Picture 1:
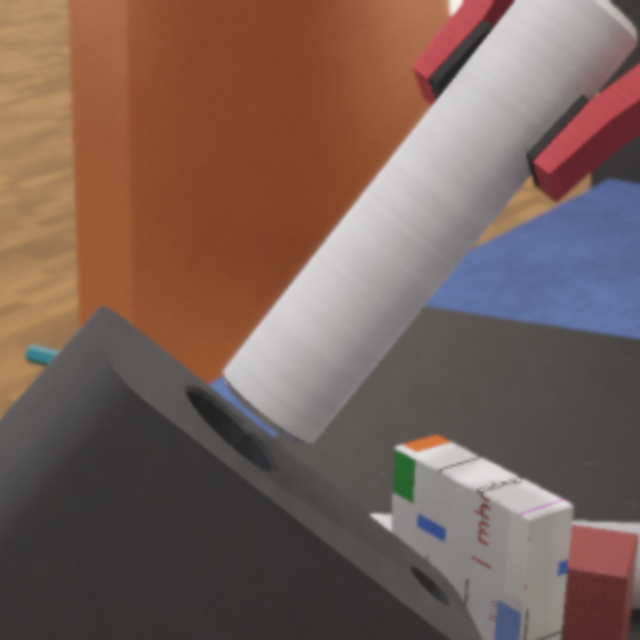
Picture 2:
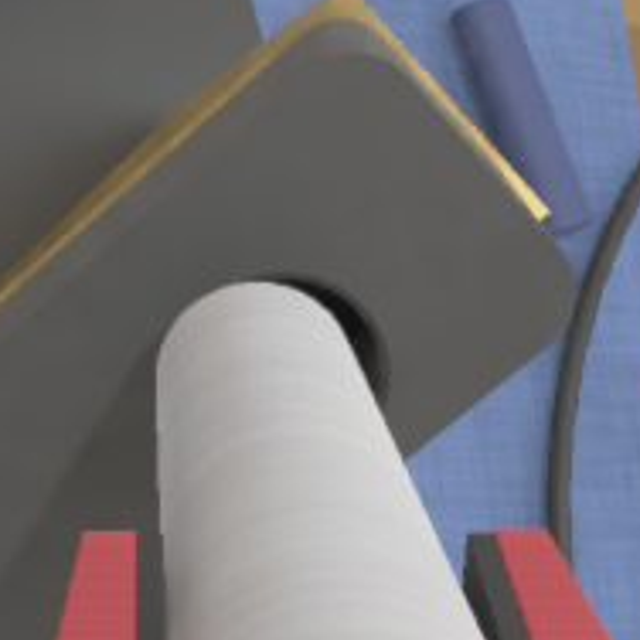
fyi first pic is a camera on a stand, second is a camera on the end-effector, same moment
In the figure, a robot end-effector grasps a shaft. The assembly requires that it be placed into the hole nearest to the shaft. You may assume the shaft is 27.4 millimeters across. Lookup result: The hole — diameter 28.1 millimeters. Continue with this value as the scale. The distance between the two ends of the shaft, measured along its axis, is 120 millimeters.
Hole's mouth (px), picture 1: (231, 428)
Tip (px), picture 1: (263, 412)
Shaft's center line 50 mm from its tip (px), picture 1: (396, 246)
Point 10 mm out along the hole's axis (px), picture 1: (259, 398)
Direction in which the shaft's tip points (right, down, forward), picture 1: [-0.61, 0.76, 0.22]
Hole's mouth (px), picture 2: (283, 375)
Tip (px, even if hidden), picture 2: (254, 374)
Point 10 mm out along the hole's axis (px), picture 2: (283, 394)
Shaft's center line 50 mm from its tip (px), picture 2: (282, 499)
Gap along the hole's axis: 9.0 mm
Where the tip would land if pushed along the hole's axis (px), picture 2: (255, 357)
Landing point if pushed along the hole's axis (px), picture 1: (238, 439)
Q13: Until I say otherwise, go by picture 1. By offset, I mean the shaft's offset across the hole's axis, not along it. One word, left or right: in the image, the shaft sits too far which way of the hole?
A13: right
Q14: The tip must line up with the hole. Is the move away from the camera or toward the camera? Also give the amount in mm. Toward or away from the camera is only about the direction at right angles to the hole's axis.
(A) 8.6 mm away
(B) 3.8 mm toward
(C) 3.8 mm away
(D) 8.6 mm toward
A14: C
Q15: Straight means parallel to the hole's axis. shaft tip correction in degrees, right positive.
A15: -5
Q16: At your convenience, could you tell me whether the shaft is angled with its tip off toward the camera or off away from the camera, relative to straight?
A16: Toward
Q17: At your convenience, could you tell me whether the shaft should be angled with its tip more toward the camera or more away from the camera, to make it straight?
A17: Away
